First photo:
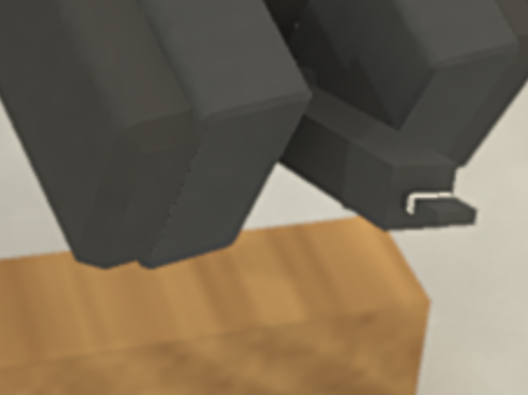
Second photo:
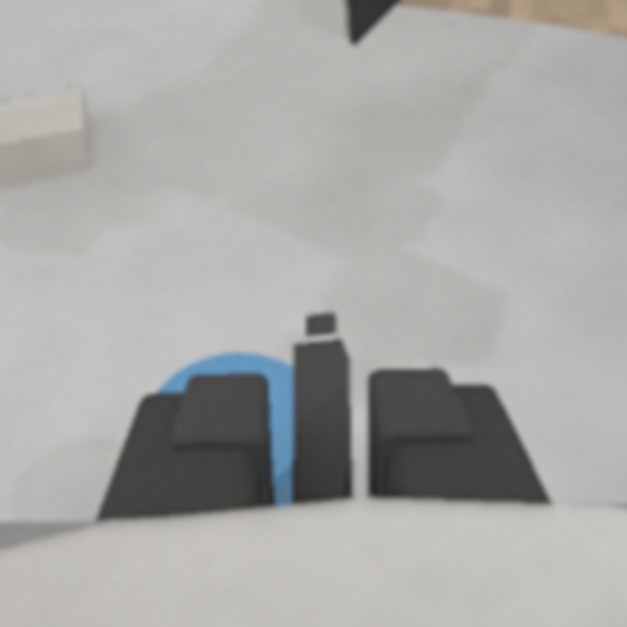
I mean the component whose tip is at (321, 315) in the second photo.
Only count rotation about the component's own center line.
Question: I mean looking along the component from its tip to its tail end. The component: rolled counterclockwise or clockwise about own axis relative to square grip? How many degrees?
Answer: Clockwise, 12 degrees
